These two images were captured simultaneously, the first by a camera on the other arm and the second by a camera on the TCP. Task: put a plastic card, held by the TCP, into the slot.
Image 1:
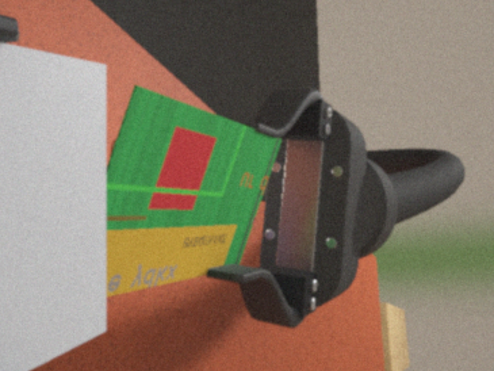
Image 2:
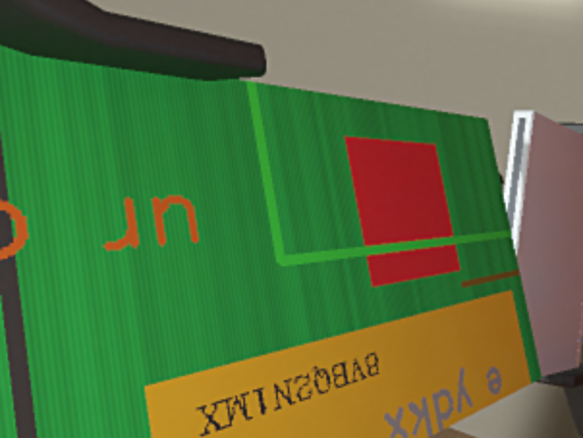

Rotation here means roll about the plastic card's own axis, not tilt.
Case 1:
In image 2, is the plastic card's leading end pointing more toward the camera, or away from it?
away
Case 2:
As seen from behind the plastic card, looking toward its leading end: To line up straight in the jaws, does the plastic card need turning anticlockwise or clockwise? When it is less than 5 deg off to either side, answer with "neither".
clockwise
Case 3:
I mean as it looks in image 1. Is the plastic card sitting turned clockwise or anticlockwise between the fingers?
clockwise
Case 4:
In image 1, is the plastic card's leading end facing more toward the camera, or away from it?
toward
